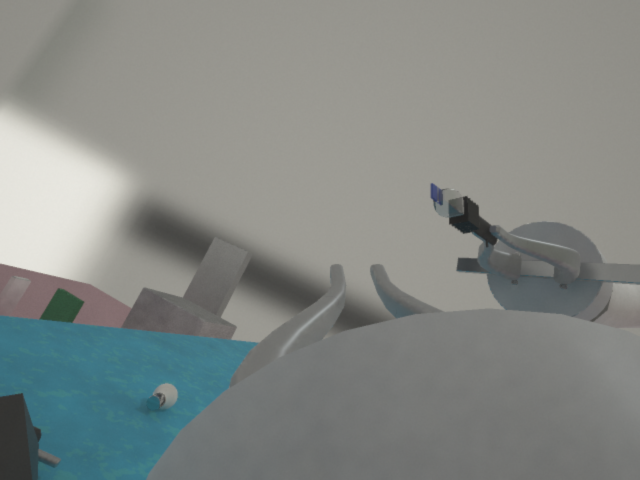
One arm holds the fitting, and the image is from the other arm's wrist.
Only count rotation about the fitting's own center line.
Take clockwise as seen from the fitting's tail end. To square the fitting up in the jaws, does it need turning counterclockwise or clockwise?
counterclockwise
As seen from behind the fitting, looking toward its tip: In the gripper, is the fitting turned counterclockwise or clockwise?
clockwise
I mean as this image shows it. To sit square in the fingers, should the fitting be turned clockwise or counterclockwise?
clockwise
